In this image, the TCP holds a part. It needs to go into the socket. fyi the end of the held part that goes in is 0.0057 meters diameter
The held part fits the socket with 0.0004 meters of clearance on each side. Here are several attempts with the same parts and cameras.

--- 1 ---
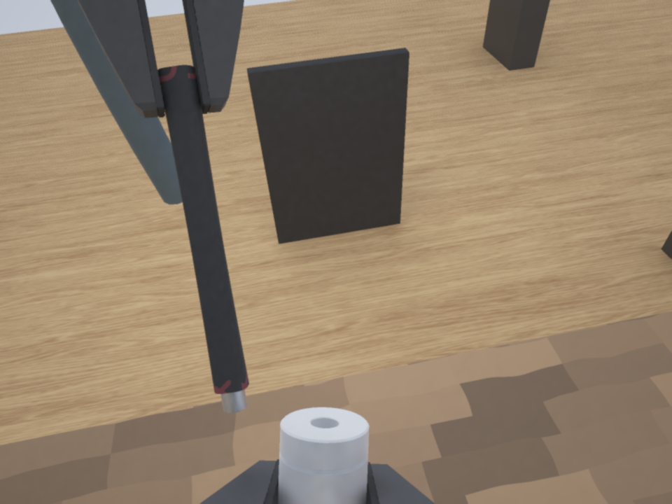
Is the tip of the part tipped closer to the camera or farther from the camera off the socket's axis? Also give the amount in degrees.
Farther, 4 deg
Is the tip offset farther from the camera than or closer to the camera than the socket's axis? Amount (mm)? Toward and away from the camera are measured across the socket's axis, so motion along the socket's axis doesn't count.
Farther, 7.6 mm
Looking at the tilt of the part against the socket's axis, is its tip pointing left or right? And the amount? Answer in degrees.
Right, 11 deg
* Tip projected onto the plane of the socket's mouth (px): (235, 410)

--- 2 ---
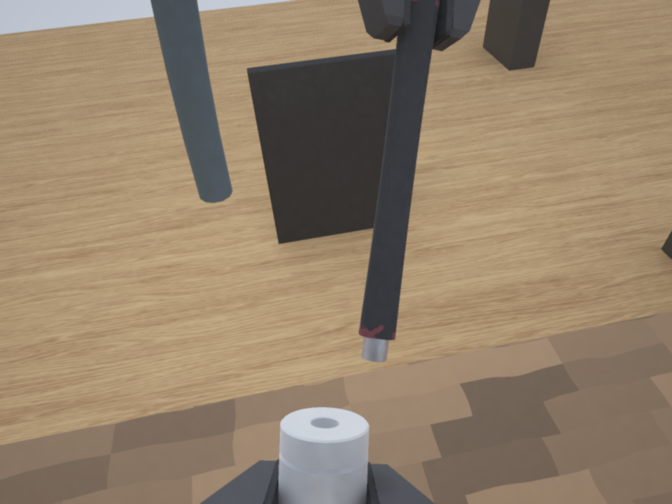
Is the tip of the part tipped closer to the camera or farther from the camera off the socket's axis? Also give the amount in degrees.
Farther, 1 deg
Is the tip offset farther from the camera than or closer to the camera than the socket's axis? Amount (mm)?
Closer, 3.0 mm
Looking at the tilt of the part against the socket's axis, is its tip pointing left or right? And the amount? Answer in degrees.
Left, 5 deg
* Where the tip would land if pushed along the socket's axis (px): (371, 429)

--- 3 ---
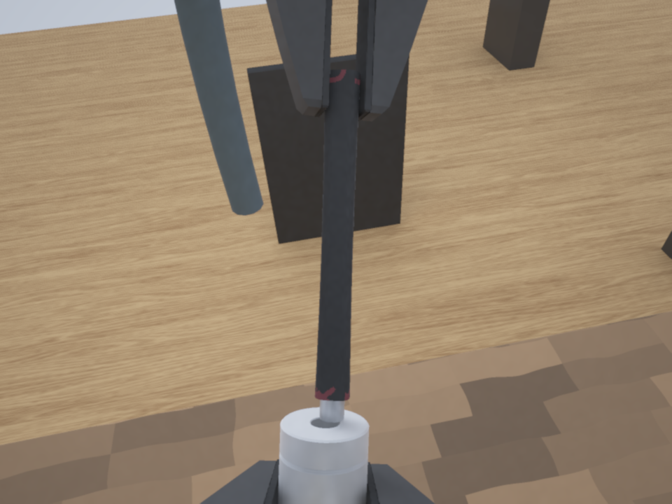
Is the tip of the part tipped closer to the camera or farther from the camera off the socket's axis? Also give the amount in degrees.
Closer, 1 deg
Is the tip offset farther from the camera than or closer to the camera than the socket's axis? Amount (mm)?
Farther, 1.0 mm
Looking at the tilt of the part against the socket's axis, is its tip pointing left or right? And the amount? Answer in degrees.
0 deg
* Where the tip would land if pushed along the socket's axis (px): (331, 421)

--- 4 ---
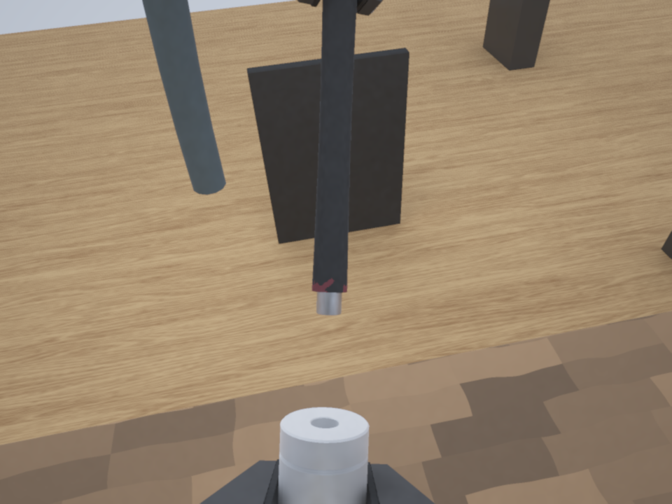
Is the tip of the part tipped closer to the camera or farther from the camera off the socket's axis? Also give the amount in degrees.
0 deg
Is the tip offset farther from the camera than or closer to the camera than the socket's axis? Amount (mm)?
0.0 mm
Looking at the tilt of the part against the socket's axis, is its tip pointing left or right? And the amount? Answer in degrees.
0 deg
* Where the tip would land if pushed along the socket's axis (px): (324, 422)

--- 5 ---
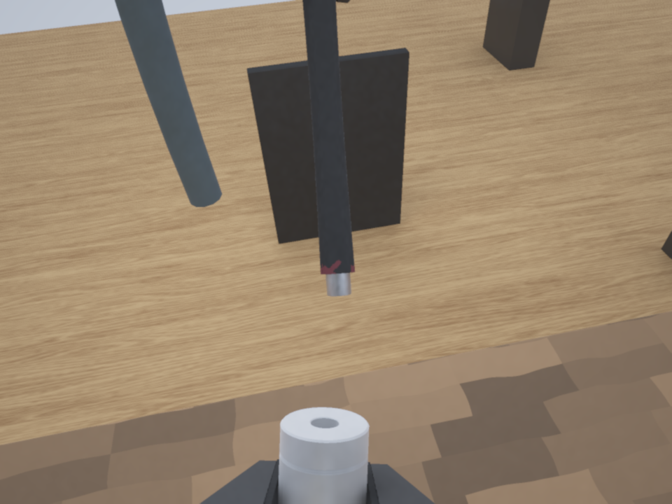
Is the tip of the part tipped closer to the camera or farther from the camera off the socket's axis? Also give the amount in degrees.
0 deg
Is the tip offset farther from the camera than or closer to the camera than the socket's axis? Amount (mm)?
Farther, 2.8 mm
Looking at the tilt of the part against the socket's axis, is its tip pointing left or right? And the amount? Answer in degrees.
Right, 6 deg
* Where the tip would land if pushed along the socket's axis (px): (334, 418)

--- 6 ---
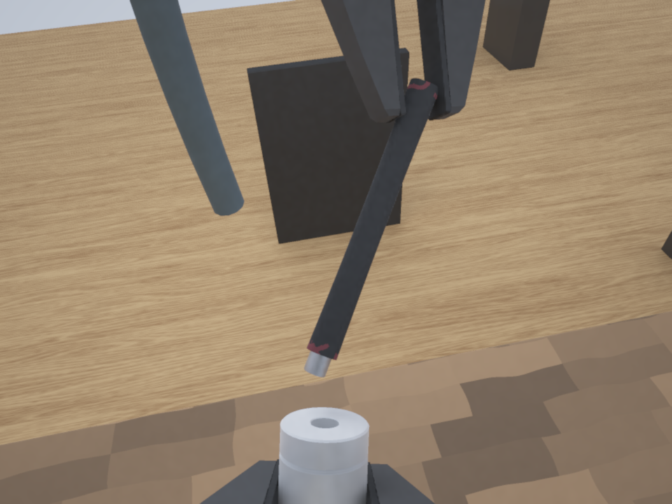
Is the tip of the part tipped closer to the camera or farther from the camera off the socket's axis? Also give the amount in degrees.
Closer, 6 deg
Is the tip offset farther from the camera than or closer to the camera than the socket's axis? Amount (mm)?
Farther, 10.0 mm
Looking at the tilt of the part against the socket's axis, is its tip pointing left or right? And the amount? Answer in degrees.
Left, 19 deg
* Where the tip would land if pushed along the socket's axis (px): (313, 406)

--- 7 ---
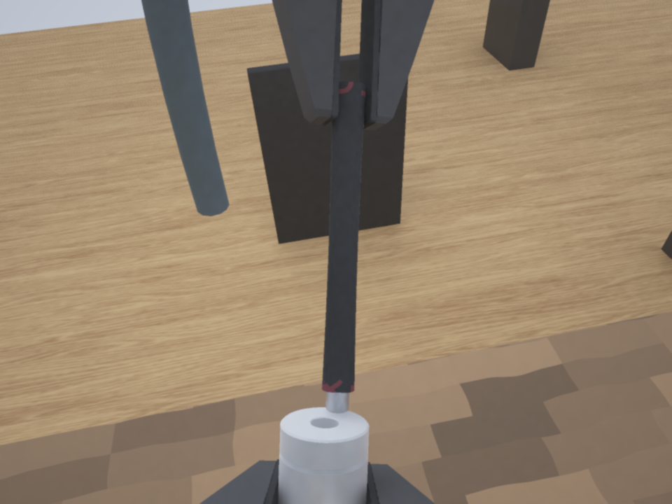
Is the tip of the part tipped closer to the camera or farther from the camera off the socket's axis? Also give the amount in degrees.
0 deg
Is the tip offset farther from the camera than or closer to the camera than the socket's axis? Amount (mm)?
Farther, 8.4 mm
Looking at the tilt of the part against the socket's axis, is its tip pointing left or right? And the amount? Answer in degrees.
0 deg
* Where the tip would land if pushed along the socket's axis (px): (337, 409)

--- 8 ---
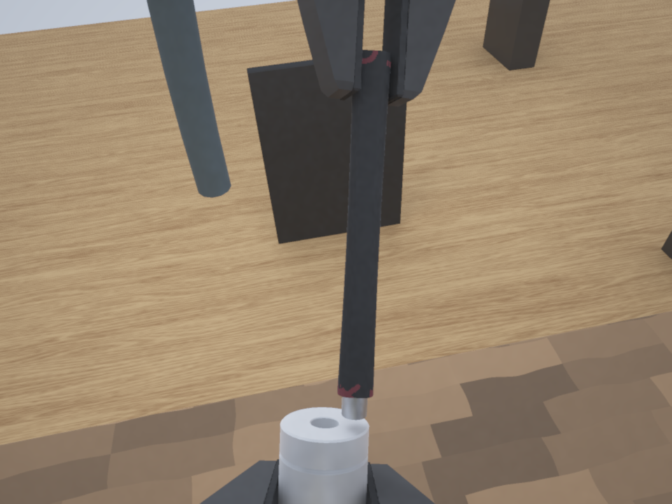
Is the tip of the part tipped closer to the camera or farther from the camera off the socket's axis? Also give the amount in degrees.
Farther, 2 deg
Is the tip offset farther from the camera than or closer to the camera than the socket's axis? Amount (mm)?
Closer, 1.9 mm
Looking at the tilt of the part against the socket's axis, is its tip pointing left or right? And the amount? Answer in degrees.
Left, 1 deg
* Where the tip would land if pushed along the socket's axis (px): (353, 426)
